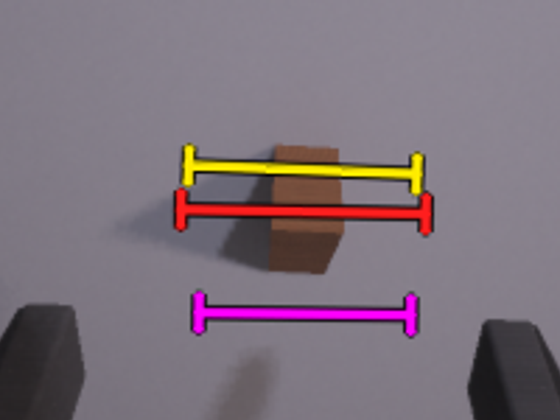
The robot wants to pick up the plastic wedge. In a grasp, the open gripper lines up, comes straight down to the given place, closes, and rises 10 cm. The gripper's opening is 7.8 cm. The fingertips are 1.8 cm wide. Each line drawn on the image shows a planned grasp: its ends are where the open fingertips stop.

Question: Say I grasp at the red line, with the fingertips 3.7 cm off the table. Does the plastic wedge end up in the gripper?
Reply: Yes
